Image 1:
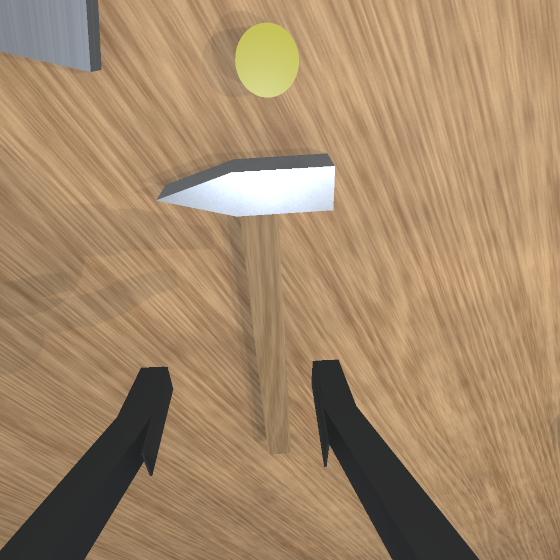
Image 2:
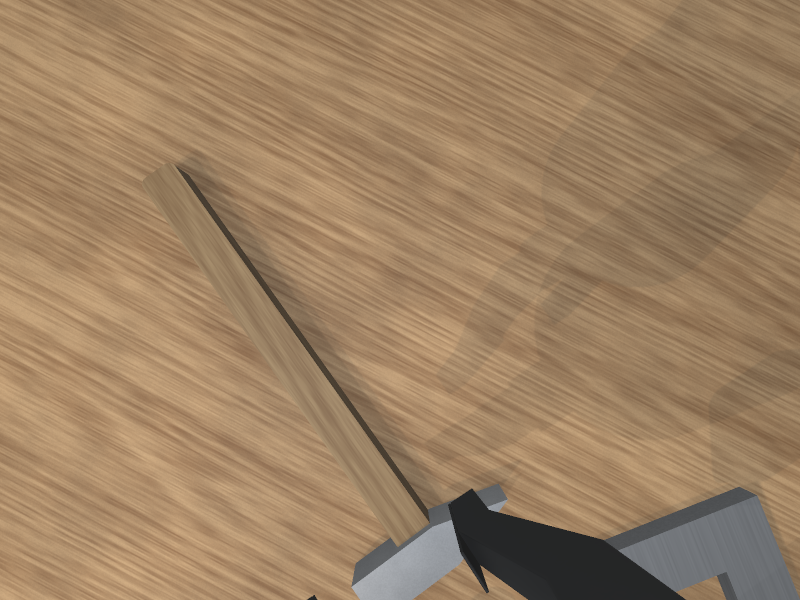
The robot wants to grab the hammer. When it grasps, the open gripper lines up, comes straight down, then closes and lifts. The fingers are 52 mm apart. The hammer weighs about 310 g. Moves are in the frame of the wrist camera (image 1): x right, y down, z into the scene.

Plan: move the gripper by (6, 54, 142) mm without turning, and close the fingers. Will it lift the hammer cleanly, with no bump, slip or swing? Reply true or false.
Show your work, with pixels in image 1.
Open fingertips: (235, 397) and (302, 394)
Their height above the table: 14 mm
Way in: clear.
The fingers overlap it by 3 mm from their tips.
Width at the pads: 20 mm
Once gripped, the pads press on it head-on.
Weight: about 310 g
Center of mass: (264, 218), 146 mm horizontally from the middle of where it's gripped
That's more twist than the pads can resist.
Answer: false
